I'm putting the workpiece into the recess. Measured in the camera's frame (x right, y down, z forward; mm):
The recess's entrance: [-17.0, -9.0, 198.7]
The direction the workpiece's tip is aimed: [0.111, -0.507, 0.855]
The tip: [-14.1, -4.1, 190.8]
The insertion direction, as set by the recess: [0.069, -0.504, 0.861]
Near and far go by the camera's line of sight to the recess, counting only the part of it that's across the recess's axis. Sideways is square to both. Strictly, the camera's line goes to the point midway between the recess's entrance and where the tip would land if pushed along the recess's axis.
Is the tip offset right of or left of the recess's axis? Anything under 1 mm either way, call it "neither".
right
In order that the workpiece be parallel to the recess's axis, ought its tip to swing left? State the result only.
yes
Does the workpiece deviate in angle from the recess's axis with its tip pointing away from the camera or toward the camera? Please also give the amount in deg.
1° toward
